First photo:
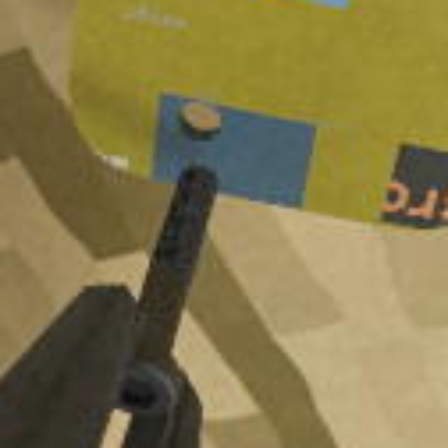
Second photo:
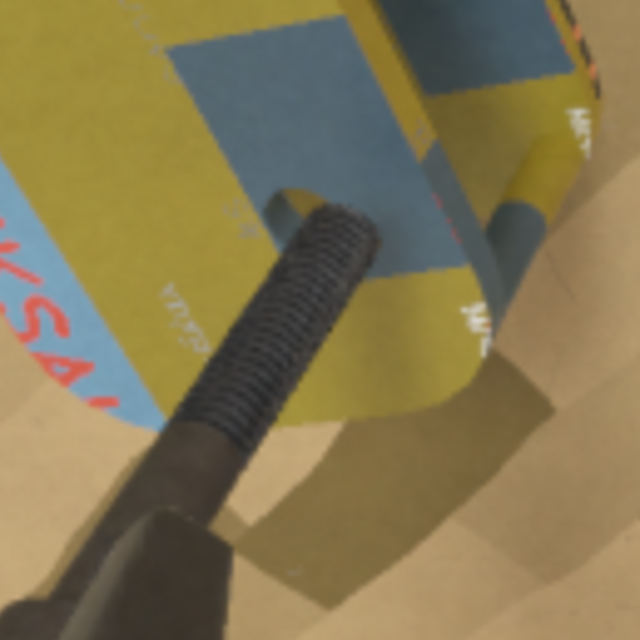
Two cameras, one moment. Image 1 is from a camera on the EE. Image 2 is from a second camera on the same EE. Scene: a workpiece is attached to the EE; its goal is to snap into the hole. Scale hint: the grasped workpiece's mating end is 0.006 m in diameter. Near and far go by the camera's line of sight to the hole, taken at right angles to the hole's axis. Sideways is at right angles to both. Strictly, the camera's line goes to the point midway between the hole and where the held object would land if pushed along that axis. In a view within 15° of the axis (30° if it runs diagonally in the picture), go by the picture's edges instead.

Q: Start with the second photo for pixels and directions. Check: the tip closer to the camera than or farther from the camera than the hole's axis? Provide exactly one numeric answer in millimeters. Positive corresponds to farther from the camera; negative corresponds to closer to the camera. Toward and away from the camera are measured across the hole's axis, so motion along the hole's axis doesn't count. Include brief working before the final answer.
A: The second photo: tip at (344, 232), hole at (304, 222)
The first photo: tip at (199, 181), hole at (199, 122)
Let g be the gap along the axis, d the offset away from the second photo's camera, and s the offset to the right in the second photo
s ≈ 2.9 mm
In the second photo it looks -0.8 mm out along the axis: 0.72 g + 0.69 d - 0.01 s = -0.8
In the first photo it looks 8.0 mm out along the axis: 0.55 g - 0.54 d + 0.64 s = 8.0
Solving: g = 5.0 mm, d = -6.3 mm
Answer: -6.3
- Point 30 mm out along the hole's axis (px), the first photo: (153, 248)
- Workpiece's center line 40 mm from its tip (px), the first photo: (139, 377)
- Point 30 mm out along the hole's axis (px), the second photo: (106, 511)
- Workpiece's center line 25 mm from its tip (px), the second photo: (183, 480)
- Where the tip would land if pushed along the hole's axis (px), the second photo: (370, 192)
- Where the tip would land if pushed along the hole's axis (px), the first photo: (205, 162)
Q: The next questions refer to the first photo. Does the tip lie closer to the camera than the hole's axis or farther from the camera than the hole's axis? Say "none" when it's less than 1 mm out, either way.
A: Farther
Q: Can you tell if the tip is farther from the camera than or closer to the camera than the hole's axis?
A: Farther
